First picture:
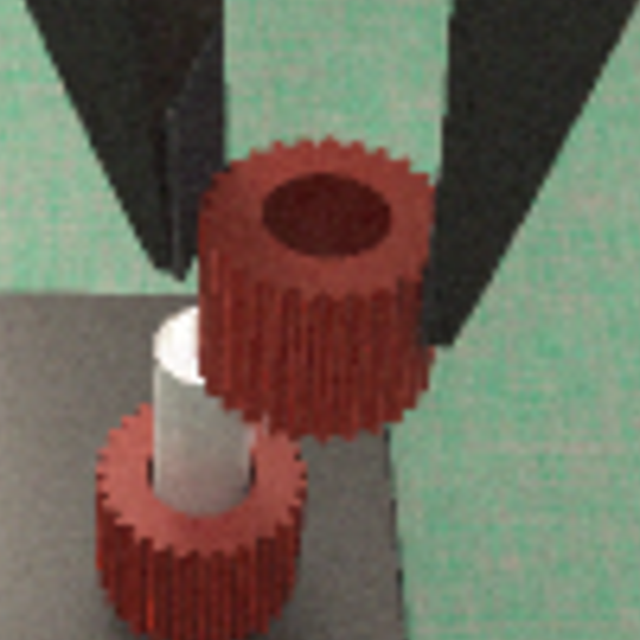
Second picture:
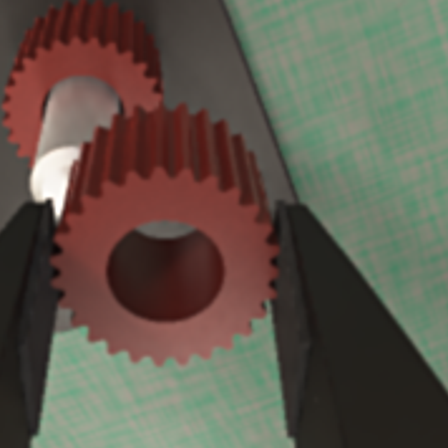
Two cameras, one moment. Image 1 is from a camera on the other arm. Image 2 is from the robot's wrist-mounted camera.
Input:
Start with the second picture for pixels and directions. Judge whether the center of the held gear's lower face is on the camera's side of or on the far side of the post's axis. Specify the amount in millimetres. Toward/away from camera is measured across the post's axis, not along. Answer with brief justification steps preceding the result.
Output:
The second picture: leading end at [165, 193], post at [72, 192]
The first picture: leading end at [313, 358], post at [207, 334]
Let g be the gap along the axis, d the offset away from the second picture's camera, and s the offset to the right in the second picture
s ≈ 14.1 mm
In the second picture it looks -1.5 mm out along the axis: 0.49 g + 0.86 d - 0.09 s = -1.5
In the first picture it looks -2.4 mm out along the axis: 0.67 g - 0.69 d - 0.28 s = -2.4
Solving: g = 1.3 mm, d = -1.0 mm
=> camera's side, 1.0 mm
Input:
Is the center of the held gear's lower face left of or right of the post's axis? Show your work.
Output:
Leading end at [165, 193], post at [72, 192]
Gap along the axis ≈ 1.2 mm
Pushed straight on, it lands at [165, 189]
Its miss has a component of 92.1 px right
Scale that way ≈ 6.51 px/mm
Offset = 92.1 / 6.51 = 14.1 mm
=> right
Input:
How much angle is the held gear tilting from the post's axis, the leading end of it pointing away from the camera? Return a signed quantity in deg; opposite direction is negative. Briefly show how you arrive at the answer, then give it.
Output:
If it were straight, the held gear would be seen about 30° from end-on
It's seen about 26° from end-on
Its back end leans 30 - 26 = 4° towards the camera, so its leading end points away from the camera
=> 4
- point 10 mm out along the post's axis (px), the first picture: [210, 281]
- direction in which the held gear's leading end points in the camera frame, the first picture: [0.00, 0.68, 0.73]
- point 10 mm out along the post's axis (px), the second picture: [68, 226]
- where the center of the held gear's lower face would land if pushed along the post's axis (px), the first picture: [312, 364]
